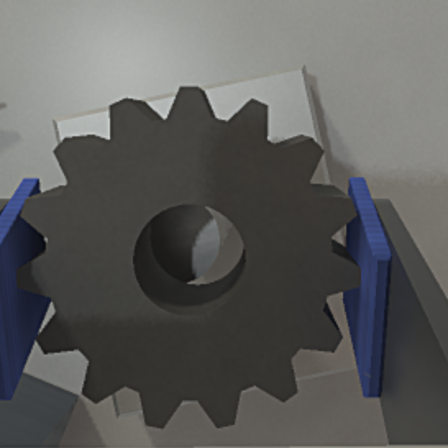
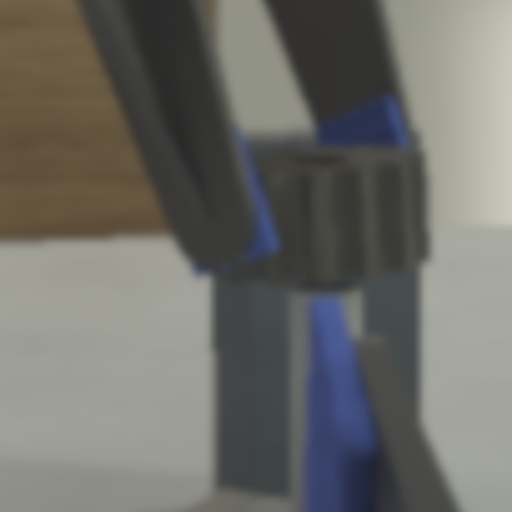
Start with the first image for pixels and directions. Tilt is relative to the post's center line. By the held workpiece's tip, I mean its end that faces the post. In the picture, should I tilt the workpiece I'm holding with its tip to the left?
No

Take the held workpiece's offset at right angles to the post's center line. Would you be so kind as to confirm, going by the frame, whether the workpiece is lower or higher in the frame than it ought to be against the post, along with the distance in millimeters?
Higher, 0.9 mm

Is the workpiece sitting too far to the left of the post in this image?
No

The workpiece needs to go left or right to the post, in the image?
Left

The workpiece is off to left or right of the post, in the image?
Right

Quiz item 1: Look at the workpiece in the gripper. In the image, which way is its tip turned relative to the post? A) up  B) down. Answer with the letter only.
A

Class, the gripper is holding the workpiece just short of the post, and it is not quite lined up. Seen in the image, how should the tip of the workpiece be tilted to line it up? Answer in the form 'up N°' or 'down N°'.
down 2°

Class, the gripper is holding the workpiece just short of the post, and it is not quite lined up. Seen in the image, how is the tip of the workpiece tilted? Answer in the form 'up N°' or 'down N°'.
up 2°
